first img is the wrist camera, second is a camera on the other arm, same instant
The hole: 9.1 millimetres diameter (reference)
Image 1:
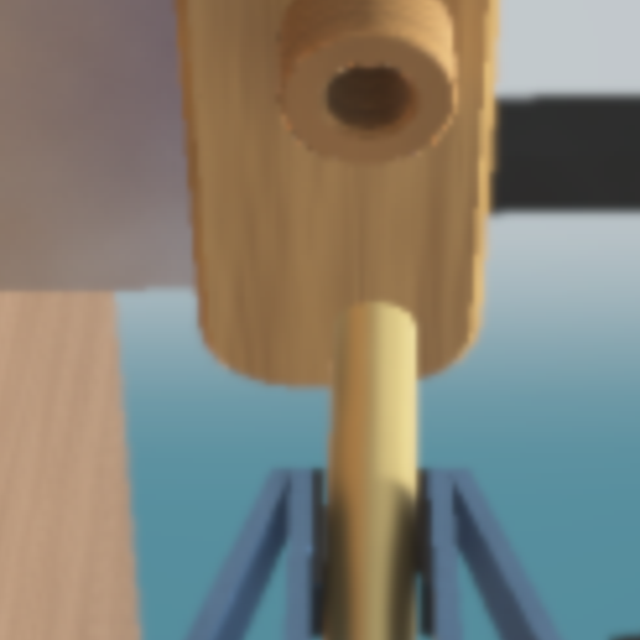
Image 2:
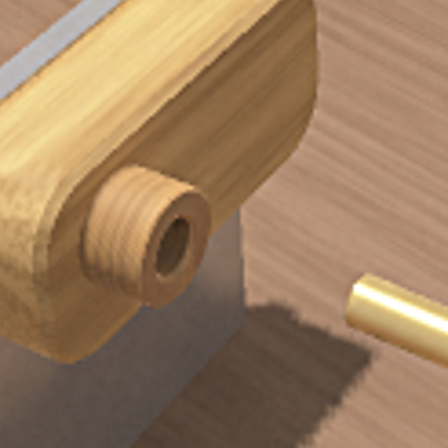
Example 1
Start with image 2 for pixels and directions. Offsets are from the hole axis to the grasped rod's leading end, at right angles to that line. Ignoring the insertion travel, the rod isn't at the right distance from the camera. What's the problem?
It's too far from the camera.

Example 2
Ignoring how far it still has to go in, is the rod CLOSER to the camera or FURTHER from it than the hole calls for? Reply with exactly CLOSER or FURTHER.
FURTHER

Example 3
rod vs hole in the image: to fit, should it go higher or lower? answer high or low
low

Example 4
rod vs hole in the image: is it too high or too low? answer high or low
high
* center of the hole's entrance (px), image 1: (368, 102)
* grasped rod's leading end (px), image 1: (374, 326)
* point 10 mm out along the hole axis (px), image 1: (370, 167)
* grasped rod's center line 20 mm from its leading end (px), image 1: (371, 493)
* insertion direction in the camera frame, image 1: [-0.02, -0.67, 0.74]
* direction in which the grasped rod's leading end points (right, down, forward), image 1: [0.02, -0.67, 0.74]
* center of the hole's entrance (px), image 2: (176, 248)
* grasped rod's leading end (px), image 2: (356, 298)
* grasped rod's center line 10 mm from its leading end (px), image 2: (417, 325)
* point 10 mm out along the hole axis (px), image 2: (233, 271)
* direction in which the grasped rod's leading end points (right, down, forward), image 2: [-0.86, -0.38, 0.35]
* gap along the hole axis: 28 mm
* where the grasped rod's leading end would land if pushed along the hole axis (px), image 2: (191, 234)
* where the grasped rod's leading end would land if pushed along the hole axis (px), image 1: (367, 130)

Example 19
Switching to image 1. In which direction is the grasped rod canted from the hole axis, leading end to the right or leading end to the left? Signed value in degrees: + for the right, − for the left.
2

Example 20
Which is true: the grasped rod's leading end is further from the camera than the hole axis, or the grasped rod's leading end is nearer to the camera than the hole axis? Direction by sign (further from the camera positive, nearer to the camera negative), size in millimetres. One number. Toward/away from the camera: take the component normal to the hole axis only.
4
